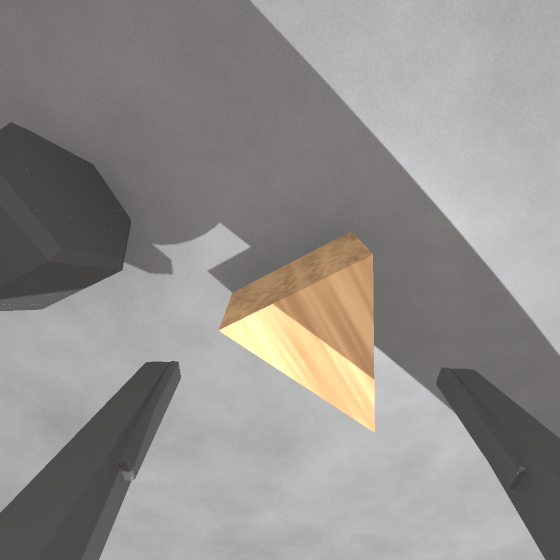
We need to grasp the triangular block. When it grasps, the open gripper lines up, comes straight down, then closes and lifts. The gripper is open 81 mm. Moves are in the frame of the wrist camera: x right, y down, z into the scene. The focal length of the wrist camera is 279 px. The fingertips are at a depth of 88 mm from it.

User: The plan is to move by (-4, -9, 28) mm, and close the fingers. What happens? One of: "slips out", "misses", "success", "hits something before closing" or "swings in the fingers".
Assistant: success

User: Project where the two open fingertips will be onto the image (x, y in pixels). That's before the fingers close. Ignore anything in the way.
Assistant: (194, 326) and (388, 330)
